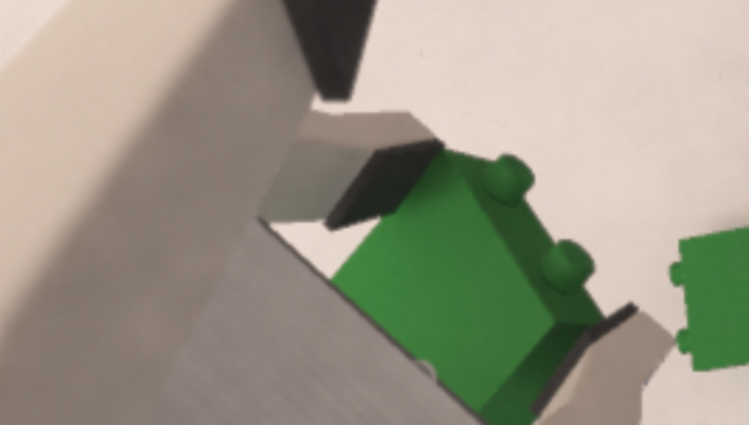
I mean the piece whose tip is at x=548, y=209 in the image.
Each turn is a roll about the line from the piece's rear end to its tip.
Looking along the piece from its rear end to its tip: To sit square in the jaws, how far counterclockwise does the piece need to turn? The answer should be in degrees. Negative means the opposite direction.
-24

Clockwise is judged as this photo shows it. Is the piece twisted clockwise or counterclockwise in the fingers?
Clockwise

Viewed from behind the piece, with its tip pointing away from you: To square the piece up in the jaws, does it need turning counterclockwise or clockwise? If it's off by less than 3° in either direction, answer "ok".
Clockwise
